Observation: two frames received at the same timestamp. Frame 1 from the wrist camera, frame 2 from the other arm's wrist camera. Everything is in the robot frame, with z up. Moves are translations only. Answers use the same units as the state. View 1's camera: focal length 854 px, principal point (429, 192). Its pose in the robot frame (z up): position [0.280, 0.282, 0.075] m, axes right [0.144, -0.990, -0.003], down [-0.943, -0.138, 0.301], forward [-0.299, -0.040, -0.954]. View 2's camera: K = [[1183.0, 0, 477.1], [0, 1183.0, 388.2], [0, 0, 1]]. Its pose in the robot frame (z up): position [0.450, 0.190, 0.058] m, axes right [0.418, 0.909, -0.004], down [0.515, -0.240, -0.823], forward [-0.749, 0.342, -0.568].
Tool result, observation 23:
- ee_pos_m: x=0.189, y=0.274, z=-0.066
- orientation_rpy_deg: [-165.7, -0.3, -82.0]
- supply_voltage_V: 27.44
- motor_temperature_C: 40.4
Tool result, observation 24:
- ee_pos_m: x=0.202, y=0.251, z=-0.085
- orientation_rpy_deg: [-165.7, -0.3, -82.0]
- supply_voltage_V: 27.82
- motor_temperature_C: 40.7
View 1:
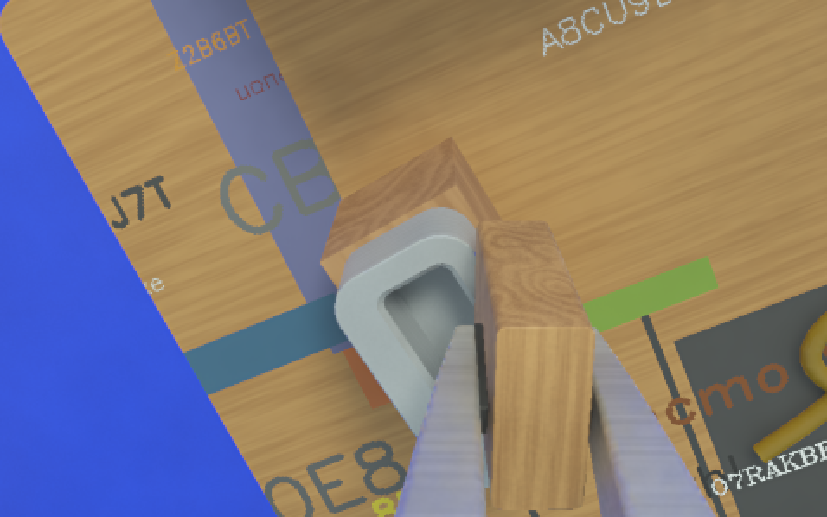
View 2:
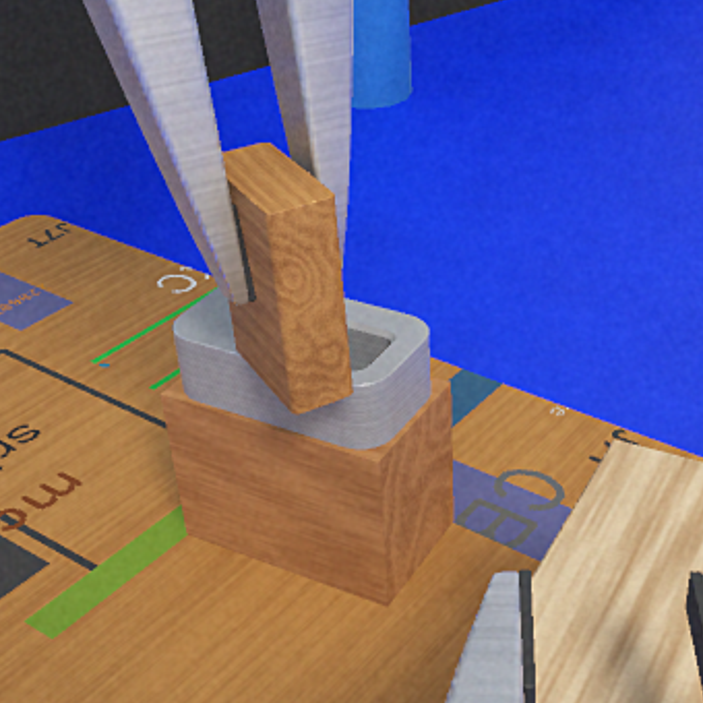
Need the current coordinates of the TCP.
x=0.202, y=0.251, z=-0.085

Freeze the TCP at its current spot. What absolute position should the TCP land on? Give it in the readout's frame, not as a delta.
x=0.202, y=0.251, z=-0.085

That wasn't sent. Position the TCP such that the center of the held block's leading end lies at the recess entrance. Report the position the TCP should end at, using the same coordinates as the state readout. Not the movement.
x=0.186, y=0.262, z=-0.087
